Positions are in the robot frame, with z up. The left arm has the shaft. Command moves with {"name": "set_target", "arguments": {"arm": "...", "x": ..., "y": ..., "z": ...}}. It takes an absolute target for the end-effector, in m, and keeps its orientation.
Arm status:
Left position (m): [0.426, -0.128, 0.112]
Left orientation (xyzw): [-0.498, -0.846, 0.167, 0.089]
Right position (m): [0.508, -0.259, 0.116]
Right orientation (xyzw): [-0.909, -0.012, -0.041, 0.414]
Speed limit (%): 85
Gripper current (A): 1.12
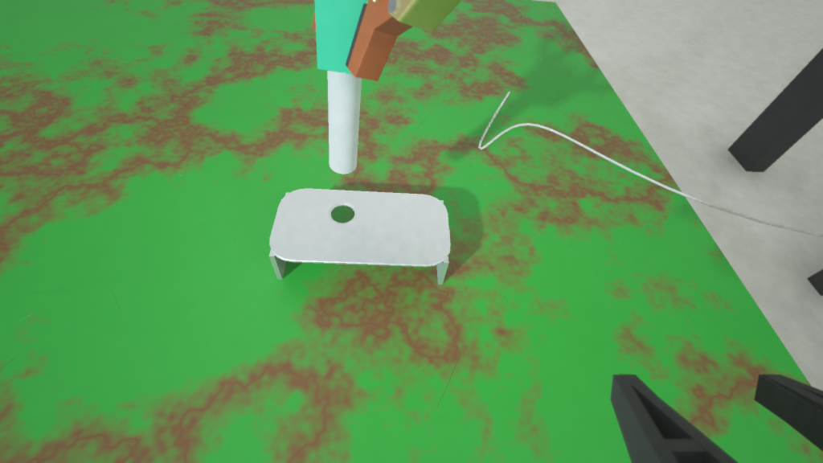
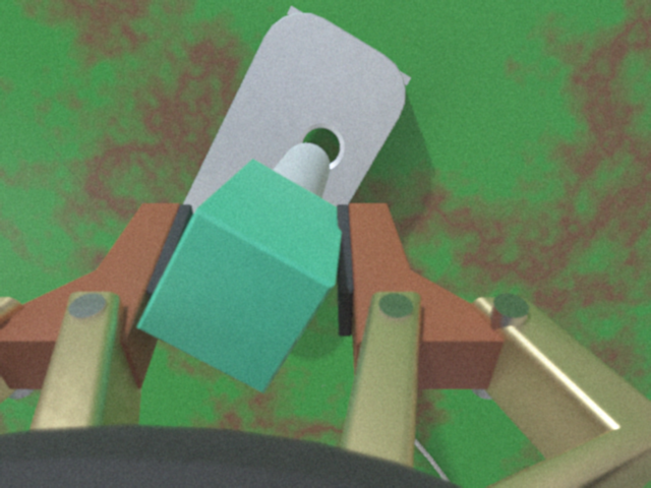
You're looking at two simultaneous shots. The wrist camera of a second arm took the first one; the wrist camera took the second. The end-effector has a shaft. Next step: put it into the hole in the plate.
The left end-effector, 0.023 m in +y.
{"name": "set_target", "arguments": {"arm": "left", "x": 0.426, "y": -0.105, "z": 0.112}}
